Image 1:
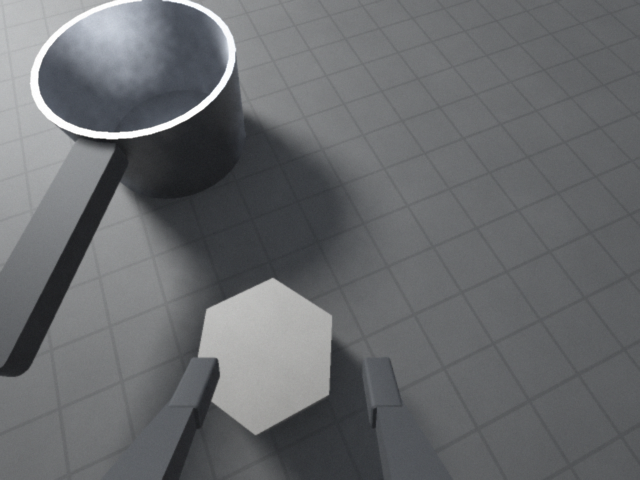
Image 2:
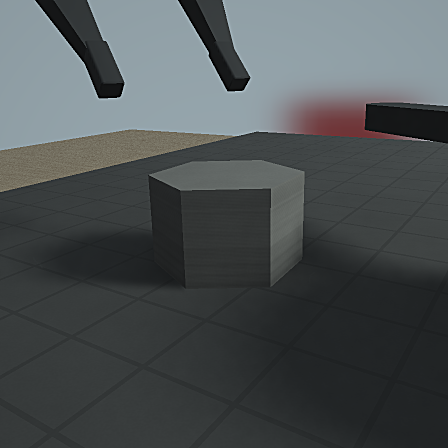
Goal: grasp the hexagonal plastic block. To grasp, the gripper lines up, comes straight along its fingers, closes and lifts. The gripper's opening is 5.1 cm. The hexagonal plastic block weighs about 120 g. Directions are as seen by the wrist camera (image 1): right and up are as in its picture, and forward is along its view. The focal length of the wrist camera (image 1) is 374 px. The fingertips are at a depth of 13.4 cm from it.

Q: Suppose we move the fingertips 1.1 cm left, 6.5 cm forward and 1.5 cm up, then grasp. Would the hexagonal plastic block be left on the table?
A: Yes
